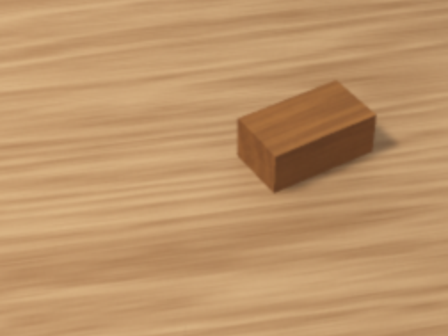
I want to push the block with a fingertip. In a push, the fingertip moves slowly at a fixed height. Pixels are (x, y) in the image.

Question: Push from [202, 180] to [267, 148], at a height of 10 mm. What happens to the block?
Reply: It slides along with almost no turn.
